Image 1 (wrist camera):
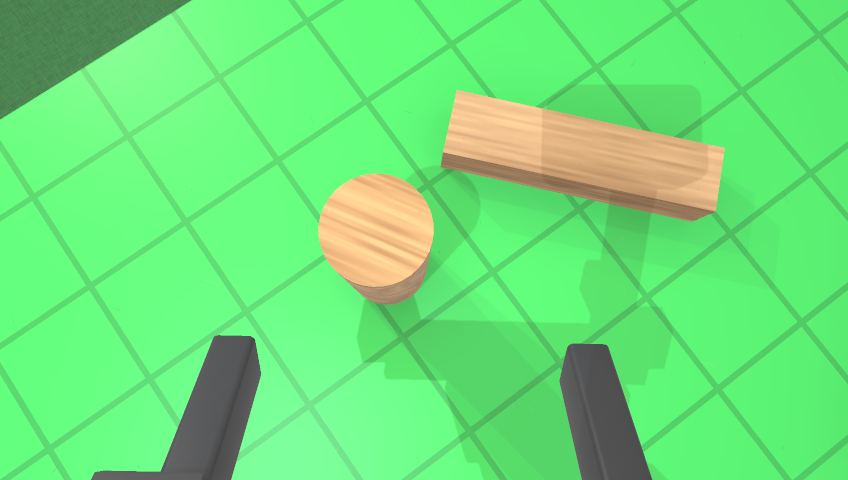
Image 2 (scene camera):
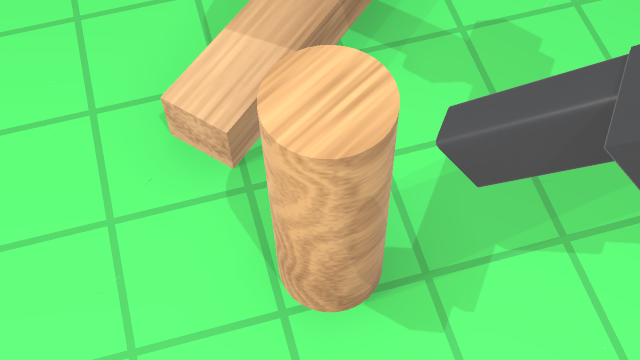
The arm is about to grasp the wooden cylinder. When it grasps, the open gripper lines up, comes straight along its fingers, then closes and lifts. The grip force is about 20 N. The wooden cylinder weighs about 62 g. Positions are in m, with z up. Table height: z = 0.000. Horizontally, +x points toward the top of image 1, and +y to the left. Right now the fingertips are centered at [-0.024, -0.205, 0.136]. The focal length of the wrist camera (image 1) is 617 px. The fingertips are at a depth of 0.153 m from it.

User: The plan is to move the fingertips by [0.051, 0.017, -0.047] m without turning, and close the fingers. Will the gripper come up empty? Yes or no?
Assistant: No
